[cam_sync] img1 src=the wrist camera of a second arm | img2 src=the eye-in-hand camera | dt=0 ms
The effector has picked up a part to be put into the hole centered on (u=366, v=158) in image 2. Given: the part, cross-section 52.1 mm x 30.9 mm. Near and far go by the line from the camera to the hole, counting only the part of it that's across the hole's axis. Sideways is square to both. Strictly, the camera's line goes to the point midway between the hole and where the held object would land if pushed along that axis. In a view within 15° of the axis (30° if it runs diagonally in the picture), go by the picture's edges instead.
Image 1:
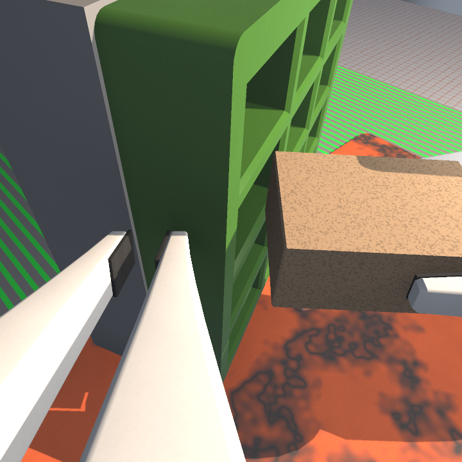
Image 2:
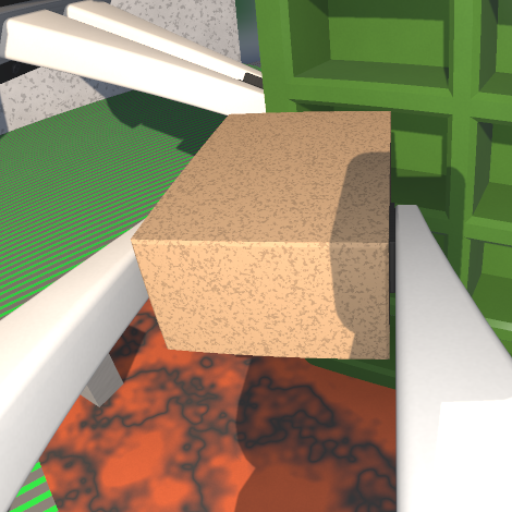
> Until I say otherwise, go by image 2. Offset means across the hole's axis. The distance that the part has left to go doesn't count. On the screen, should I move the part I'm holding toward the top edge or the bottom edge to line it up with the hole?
bottom
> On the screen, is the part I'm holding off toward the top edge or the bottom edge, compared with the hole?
top
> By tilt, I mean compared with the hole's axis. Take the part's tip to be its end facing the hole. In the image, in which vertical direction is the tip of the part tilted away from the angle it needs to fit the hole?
Up
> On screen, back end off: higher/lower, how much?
Lower, 15°
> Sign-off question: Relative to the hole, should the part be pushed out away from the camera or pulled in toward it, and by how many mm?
In toward the camera, 9.7 mm
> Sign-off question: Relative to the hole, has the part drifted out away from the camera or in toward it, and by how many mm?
Out away from the camera, 9.7 mm
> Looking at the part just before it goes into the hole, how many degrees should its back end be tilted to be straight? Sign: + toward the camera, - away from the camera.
-16°
